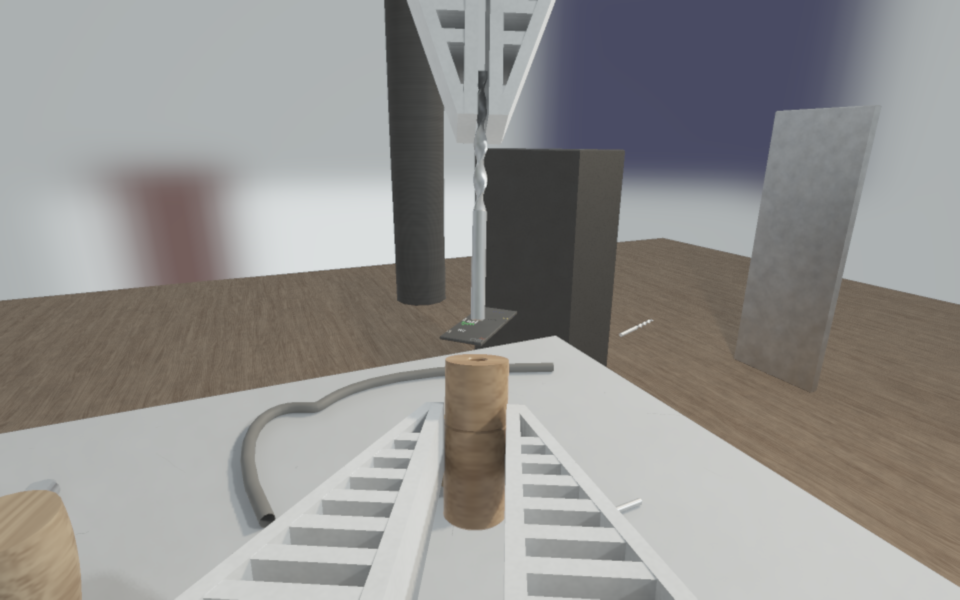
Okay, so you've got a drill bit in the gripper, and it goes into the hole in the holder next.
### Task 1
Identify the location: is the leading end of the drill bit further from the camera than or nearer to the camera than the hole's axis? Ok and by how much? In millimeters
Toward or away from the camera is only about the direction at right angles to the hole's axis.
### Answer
Nearer, 3.2 mm
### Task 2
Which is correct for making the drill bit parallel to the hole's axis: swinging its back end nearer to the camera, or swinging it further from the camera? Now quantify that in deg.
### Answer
0 degrees
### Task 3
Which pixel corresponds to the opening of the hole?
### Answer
(477, 359)
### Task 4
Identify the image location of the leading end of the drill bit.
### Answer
(477, 319)
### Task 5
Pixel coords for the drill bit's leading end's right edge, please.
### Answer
(484, 320)
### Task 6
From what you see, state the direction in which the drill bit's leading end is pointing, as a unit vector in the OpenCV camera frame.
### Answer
[-0.02, 1.00, 0.06]
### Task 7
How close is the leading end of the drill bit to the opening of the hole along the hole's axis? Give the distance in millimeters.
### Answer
9.5 mm
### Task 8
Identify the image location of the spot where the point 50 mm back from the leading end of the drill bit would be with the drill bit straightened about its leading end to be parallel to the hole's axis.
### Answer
(481, 91)
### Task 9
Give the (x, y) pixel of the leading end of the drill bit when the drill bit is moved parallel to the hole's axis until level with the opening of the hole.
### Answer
(476, 361)
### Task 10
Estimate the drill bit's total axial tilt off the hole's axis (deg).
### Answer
0 degrees
